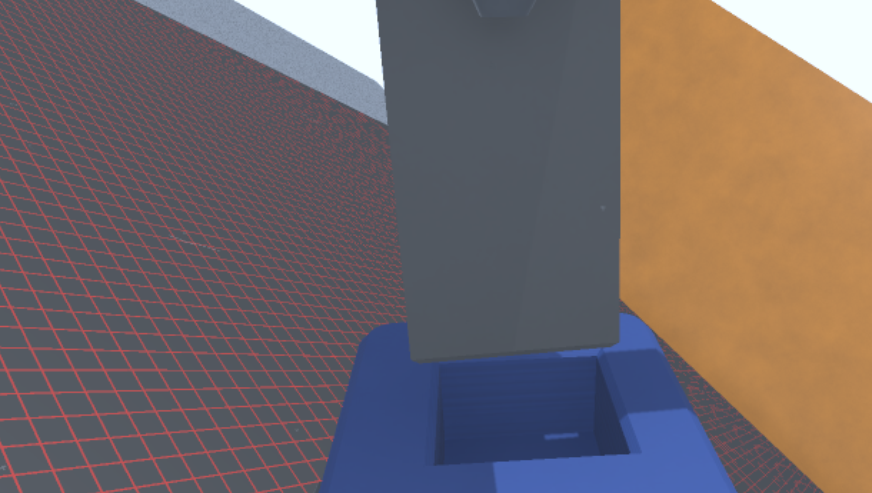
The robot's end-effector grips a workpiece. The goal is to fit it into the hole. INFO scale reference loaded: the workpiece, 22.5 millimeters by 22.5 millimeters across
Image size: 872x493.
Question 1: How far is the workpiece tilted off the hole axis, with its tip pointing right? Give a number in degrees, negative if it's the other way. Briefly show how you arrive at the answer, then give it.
Tip at (506, 321)
30 mm back along its center line: (493, 64)
If it were straight, that would be at (501, 66)
The difference has a component of 8.0 px left
At about 9.36 px/mm, that's 8.0 / 9.36 = 0.9 mm
Its back end leans asin(0.9 / 30) = 2° that way, so its tip points right
Answer: 2

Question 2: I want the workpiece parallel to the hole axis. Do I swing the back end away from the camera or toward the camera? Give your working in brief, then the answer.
If it were straight, the workpiece would be seen about 62° from end-on
It's seen about 69° from end-on
Its back end leans 69 - 62 = 7° away from the camera, so its tip points toward the camera
Answer: Toward

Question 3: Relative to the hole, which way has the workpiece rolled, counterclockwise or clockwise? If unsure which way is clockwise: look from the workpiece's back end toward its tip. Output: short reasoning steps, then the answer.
Across its tip, its midline runs from (421, 328) to (590, 314)
Matched to the hole, that would run from (421, 327) to (590, 316)
So it's rolled about 2° counterclockwise
Answer: Counterclockwise

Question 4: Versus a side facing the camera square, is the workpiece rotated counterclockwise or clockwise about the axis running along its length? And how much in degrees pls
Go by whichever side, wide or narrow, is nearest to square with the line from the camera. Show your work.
Across its tip, its midline runs from (421, 328) to (590, 314)
Square to the camera, that would run from (421, 325) to (591, 317)
So it's rolled about 5° counterclockwise
Answer: 5° counterclockwise

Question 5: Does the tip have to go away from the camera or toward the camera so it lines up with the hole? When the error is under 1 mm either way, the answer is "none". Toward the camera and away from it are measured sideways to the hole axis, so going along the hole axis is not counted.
none

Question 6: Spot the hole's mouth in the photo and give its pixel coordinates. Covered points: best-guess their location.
(525, 398)

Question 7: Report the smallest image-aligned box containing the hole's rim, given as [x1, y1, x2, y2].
[433, 349, 631, 459]

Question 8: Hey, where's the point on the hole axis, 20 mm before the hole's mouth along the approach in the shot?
(523, 254)

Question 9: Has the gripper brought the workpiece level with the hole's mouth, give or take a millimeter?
No

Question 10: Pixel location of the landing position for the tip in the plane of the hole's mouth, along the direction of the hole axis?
(508, 398)

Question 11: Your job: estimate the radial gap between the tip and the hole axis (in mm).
2.2
